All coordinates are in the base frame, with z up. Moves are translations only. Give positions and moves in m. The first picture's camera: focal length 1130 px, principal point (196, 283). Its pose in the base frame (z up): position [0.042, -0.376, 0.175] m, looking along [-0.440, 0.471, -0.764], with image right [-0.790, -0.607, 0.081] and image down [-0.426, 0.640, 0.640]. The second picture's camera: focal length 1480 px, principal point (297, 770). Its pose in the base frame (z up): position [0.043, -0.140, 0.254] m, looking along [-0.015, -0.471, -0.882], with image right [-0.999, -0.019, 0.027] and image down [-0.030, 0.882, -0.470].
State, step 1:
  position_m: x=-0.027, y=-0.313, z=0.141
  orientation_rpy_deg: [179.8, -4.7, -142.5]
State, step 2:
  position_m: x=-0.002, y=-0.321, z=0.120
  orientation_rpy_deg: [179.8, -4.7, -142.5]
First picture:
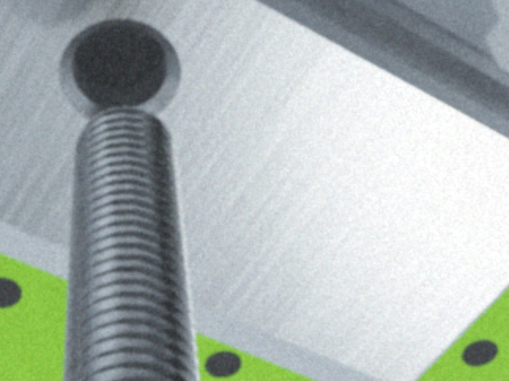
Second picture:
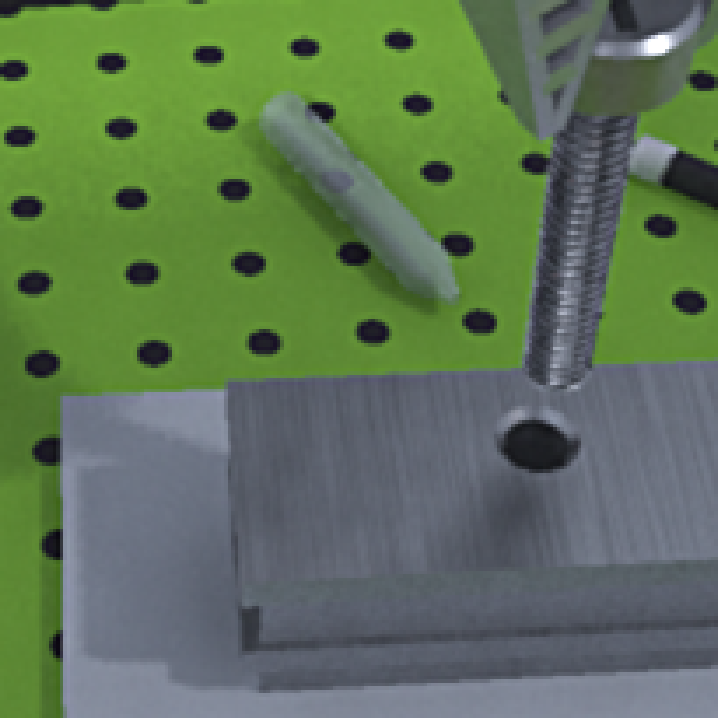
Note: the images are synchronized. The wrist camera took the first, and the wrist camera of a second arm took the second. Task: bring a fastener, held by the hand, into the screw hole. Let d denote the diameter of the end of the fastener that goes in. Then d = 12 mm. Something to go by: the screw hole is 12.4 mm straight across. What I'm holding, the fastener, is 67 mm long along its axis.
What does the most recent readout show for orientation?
[179.8, -4.7, -142.5]

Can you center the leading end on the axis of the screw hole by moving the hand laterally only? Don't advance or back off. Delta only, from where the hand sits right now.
x=0.000, y=0.000, z=0.000

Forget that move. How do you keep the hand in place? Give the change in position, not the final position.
x=0.000, y=0.000, z=0.000

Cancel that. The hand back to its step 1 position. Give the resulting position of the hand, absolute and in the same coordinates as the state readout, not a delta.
x=-0.027, y=-0.313, z=0.141
